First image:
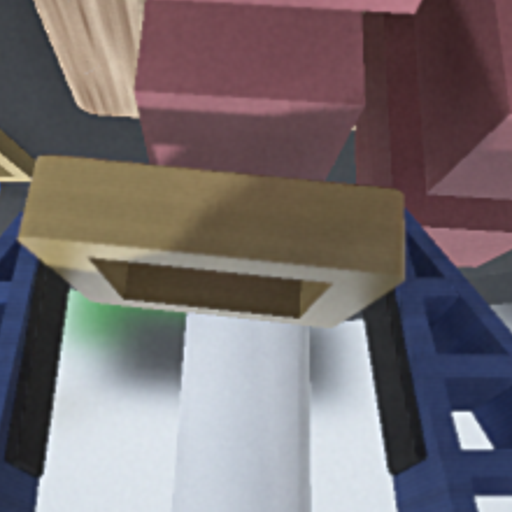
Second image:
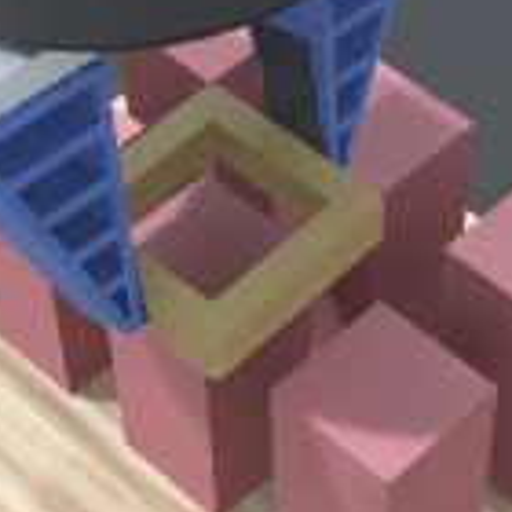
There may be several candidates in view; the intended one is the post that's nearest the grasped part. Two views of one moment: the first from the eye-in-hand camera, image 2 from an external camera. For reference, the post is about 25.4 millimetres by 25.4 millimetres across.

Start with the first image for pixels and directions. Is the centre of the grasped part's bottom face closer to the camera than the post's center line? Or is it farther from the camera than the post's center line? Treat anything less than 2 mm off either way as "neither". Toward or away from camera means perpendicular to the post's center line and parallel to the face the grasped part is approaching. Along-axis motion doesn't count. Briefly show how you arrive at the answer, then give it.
The first image: leading end at (217, 225), post at (241, 146)
The second image: leading end at (216, 244), post at (203, 251)
Let g be the gap along the axis, d the offset away from the first image's camera, and s the offset to the right in the first image
s ≈ -2.7 mm
In the first image it looks 10.7 mm out along the axis: 0.91 g + 0.42 d + 0.01 s = 10.7
In the second image it looks 1.0 mm out along the axis: 0.66 g - 0.57 d + 0.5 s = 1.0
Solving: g = 8.9 mm, d = 6.2 mm
So: farther

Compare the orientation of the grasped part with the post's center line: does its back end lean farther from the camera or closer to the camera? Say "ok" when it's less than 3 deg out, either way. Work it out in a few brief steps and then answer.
If it were straight, the grasped part would be seen about 73° from end-on
It's seen about 73° from end-on
Its back end leans 73 - 73 = 0°
So: ok

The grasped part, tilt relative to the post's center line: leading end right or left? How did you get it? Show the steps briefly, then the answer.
Leading end at (217, 225)
10 mm back along its center line: (209, 299)
If it were straight, that would be at (212, 299)
The difference has a component of 3.5 px left
At about 7.78 px/mm, that's 3.5 / 7.78 = 0.4 mm
Its back end leans asin(0.4 / 10) = 2° that way, so its leading end points right
So: right

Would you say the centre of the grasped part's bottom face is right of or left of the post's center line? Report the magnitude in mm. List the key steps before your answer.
Leading end at (217, 225), post at (241, 146)
Gap along the axis ≈ 8.9 mm
Pushed straight on, it lands at (220, 164)
Its miss has a component of 20.0 px left
Scale that way ≈ 7.41 px/mm
Offset = 20.0 / 7.41 = 2.7 mm
So: 2.7 mm left
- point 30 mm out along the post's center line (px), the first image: (230, 391)
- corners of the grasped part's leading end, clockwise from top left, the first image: (32, 151), (409, 188), (334, 272), (100, 247)
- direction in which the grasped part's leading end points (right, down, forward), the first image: [0.11, -0.93, 0.35]
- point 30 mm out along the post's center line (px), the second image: (194, 124)
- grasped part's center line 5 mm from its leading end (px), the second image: (213, 224)
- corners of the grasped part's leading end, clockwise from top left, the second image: (46, 252), (216, 118), (387, 236), (216, 384)
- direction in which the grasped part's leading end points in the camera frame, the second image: [0.04, 0.60, 0.80]
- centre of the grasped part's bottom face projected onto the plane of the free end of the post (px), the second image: (218, 279)
